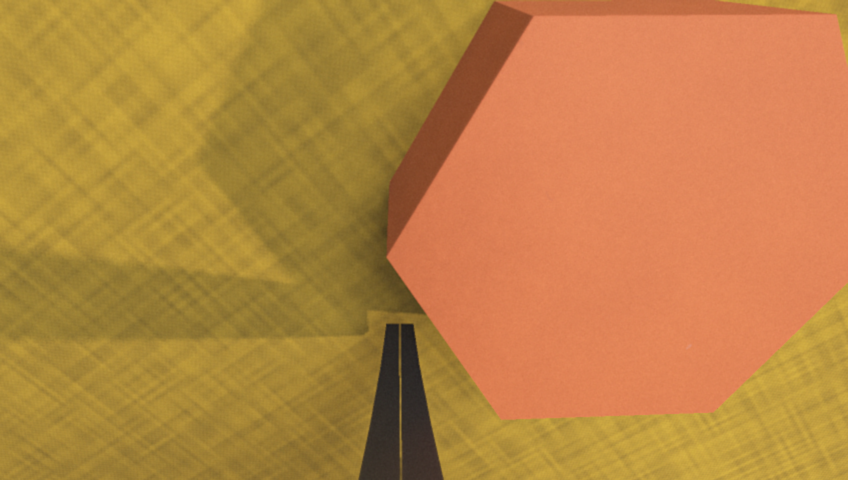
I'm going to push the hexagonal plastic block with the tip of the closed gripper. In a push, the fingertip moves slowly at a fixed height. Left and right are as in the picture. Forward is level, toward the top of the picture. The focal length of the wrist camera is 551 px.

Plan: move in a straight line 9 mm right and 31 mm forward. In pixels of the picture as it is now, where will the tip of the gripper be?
(447, 200)

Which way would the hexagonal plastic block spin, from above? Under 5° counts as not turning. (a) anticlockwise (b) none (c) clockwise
c
